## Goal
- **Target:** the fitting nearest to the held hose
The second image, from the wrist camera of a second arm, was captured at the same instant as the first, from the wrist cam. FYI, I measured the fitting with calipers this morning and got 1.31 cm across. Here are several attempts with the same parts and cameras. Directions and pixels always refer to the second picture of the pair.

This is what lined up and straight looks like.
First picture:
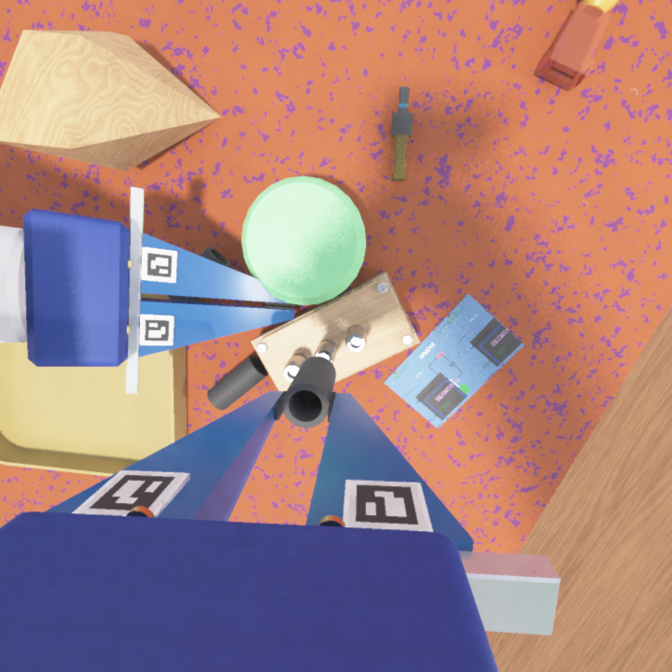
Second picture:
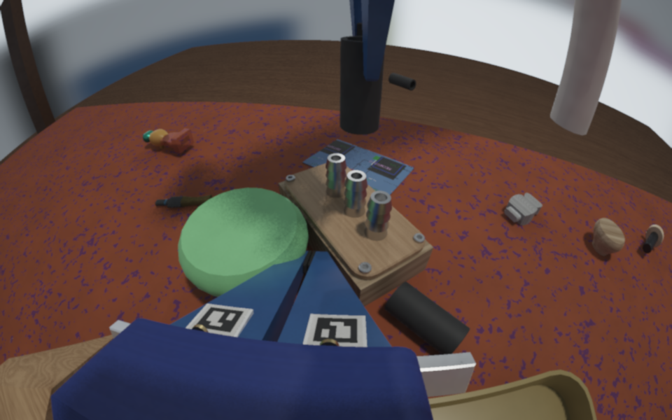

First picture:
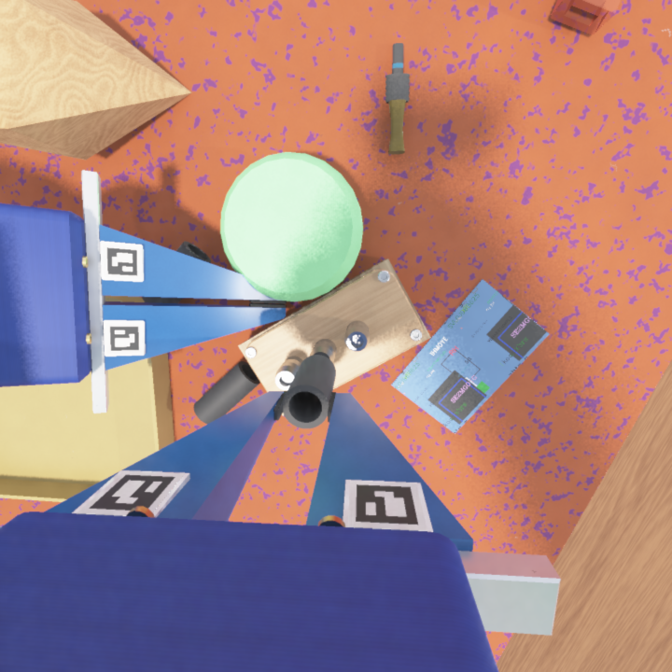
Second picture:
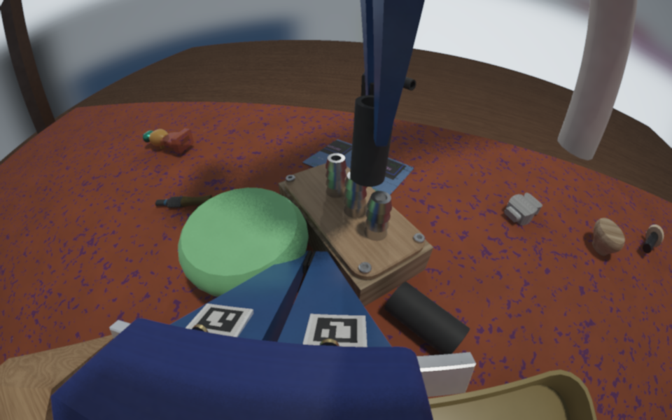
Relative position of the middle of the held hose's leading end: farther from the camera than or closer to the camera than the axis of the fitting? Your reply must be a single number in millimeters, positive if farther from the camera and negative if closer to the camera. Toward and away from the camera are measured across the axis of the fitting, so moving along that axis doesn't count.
-1
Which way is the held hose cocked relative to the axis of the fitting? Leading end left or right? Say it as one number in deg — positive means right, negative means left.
-2
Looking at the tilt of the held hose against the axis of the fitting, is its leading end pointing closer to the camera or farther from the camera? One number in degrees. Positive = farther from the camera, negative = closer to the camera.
0
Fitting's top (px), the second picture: (356, 175)

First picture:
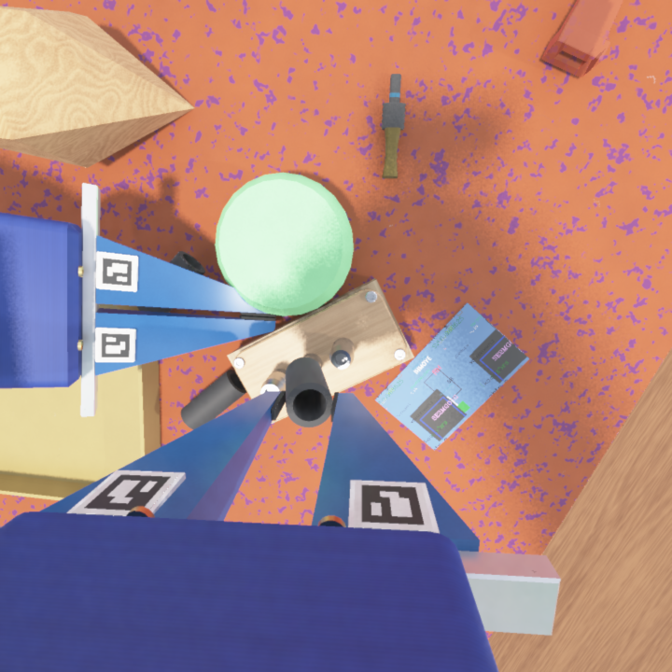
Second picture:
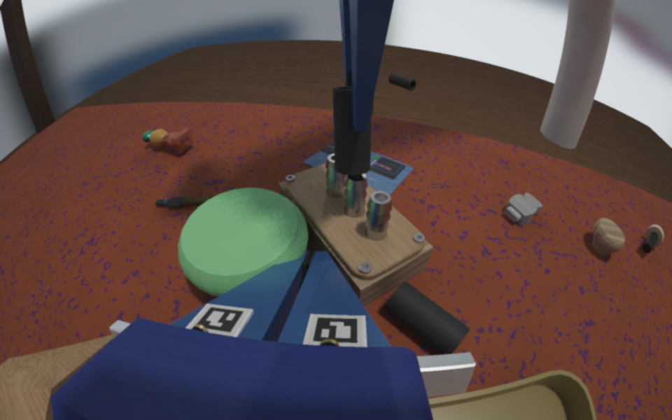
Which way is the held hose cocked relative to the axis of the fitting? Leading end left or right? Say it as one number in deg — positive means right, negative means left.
2
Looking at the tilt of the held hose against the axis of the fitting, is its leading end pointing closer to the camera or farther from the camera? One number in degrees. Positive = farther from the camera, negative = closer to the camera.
-12
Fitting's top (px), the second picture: (356, 175)
